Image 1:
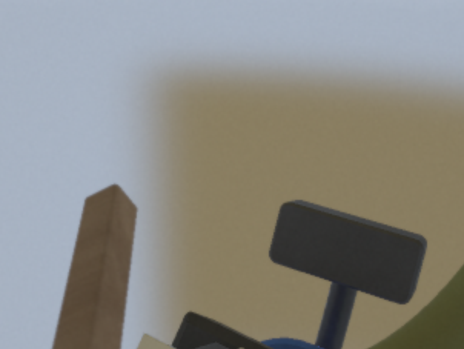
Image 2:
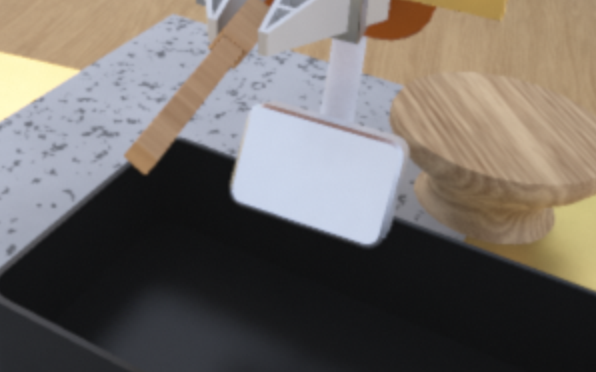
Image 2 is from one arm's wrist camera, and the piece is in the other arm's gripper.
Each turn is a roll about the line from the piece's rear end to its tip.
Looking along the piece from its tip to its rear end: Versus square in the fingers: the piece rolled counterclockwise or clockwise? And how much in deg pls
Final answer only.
clockwise, 31 degrees
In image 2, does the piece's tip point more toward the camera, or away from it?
toward
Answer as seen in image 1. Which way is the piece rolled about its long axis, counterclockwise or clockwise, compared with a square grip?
counterclockwise
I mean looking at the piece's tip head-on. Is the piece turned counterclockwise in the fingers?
no
